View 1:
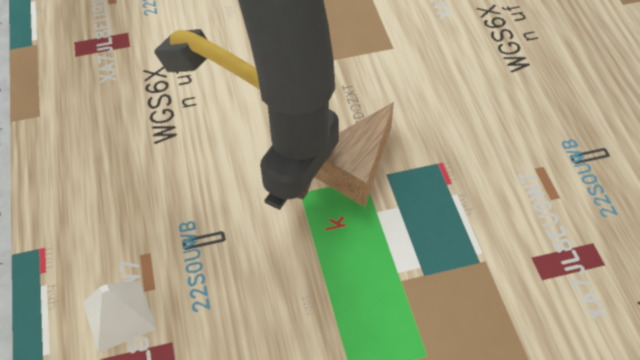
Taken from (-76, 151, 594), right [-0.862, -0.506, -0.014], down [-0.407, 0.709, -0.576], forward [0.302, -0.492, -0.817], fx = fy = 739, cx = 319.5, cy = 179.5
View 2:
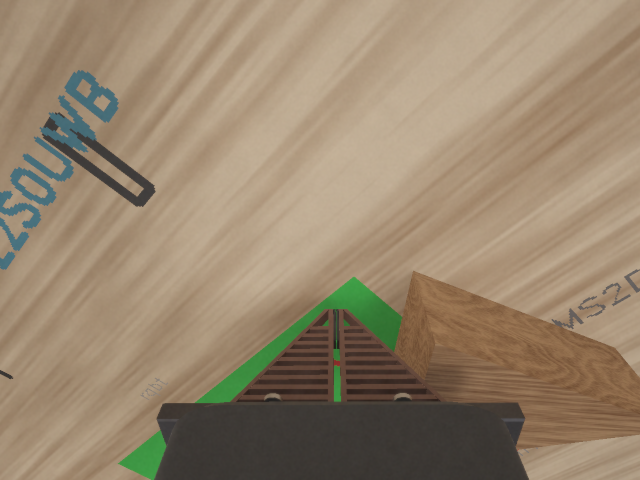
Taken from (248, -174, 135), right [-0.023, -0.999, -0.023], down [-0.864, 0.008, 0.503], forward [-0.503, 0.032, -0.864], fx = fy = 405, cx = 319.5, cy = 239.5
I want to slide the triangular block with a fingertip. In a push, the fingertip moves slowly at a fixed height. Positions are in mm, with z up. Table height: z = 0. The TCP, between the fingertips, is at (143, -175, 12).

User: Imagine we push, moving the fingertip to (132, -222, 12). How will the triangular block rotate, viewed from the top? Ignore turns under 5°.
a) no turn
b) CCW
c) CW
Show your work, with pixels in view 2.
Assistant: The push goes from (336, 313) to (452, 335).
In view 2, it goes mostly right.
The center of mass is at (486, 372). Projected to the push's height, it's at (479, 357).
The push's line passes above the center of mass.
Pushing right, above the center of mass, turns it clockwise.
Answer: c

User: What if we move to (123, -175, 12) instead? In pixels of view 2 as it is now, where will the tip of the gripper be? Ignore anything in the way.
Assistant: (334, 350)

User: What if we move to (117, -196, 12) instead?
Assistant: (384, 360)

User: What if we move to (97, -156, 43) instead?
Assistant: (288, 458)
